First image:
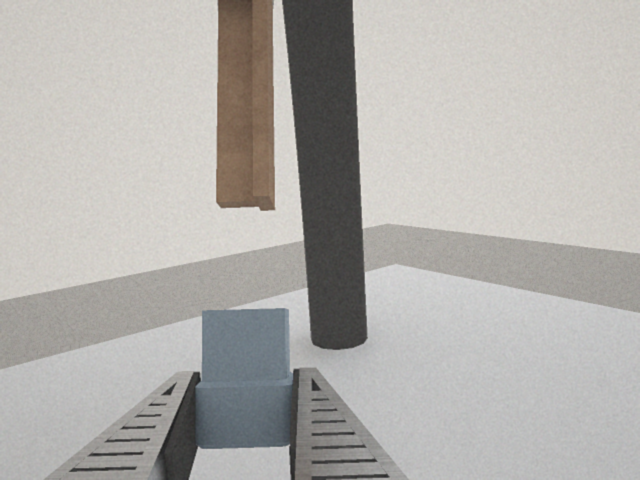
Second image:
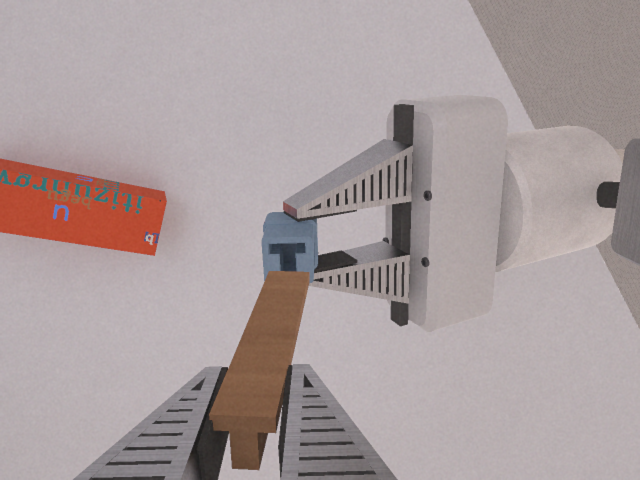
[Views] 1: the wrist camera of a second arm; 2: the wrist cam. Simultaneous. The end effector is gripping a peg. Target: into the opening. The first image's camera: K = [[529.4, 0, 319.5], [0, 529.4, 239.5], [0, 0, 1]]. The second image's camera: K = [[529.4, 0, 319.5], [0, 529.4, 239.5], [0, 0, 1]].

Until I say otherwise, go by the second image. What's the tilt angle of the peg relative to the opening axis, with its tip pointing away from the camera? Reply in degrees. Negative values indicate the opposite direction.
-1
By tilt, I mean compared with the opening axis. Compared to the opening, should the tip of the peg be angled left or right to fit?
Left.
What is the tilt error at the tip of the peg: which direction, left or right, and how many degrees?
Right, 3°
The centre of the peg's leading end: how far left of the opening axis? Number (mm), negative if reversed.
-3
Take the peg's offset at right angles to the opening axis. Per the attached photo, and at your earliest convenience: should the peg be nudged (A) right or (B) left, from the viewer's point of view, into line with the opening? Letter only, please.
B
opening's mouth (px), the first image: [248, 309]
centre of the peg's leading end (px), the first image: [245, 204]
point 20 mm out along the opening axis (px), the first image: [247, 237]
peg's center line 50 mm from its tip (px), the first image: [245, 40]
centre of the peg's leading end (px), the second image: [289, 289]
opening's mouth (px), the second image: [287, 260]
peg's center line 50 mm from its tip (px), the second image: [267, 364]
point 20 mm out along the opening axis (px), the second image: [284, 279]
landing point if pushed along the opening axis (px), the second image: [294, 261]
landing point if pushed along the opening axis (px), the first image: [246, 309]
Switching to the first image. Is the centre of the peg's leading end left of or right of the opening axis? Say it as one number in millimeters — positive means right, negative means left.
-1
